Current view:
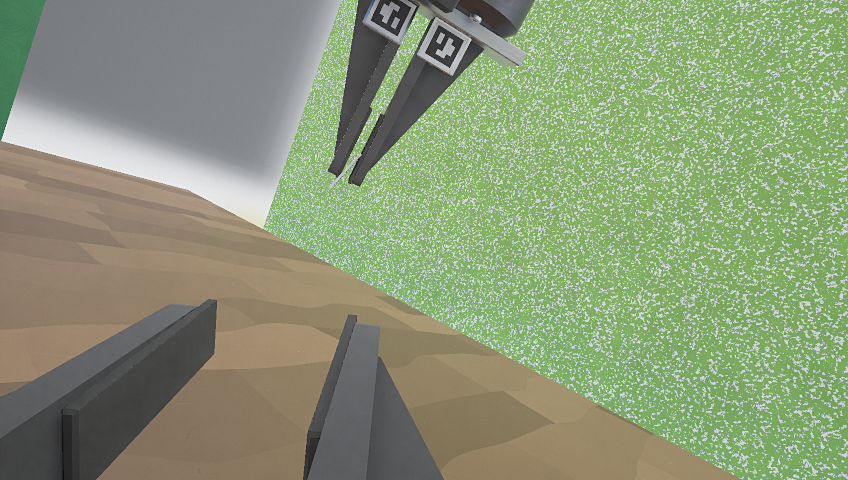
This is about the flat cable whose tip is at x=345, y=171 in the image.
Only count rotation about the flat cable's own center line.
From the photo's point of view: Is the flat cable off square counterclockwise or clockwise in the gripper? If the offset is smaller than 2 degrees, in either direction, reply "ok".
clockwise
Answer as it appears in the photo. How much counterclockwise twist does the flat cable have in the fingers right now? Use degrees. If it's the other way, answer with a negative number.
-17
